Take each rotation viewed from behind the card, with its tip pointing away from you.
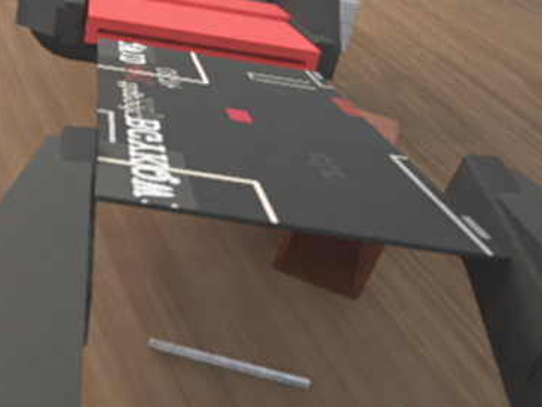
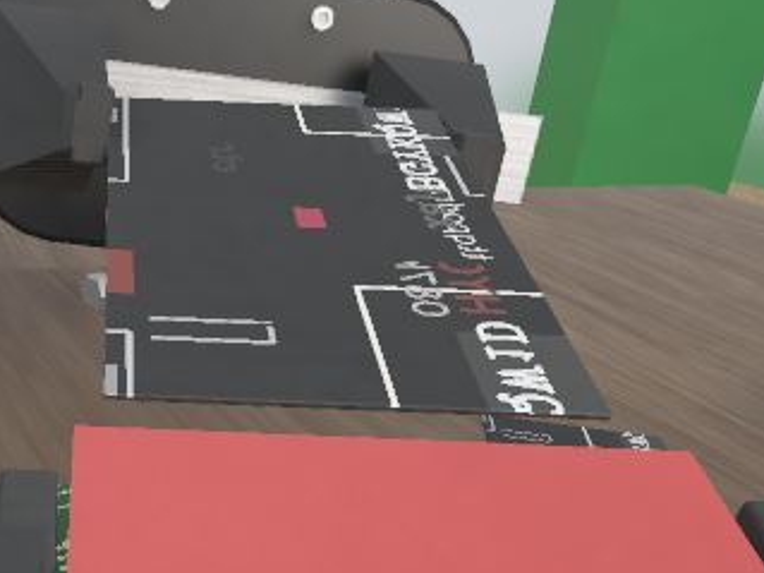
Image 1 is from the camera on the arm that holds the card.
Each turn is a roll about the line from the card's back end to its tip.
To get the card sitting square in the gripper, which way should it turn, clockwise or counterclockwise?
Counterclockwise
